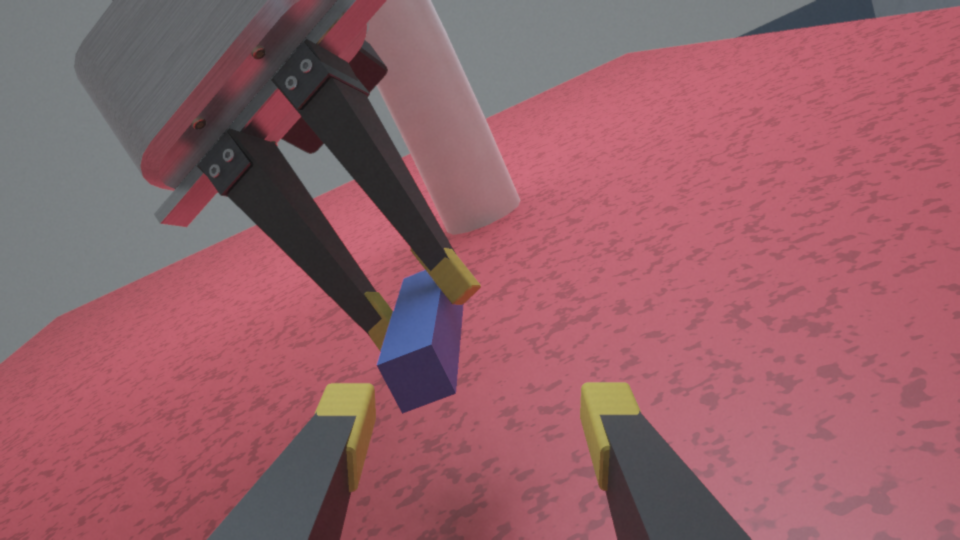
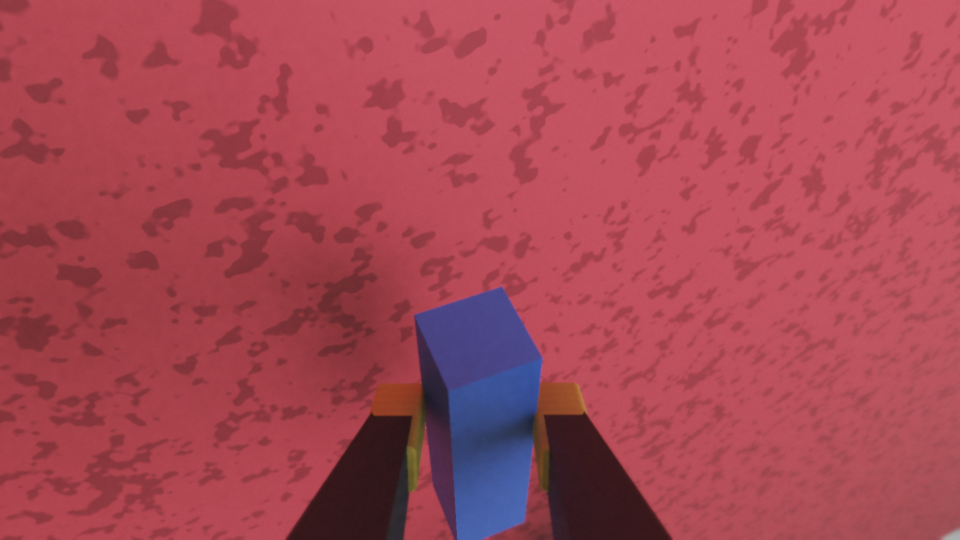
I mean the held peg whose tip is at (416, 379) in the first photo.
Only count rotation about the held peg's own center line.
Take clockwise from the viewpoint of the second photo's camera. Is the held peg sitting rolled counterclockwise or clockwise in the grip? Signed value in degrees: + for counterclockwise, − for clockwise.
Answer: 22
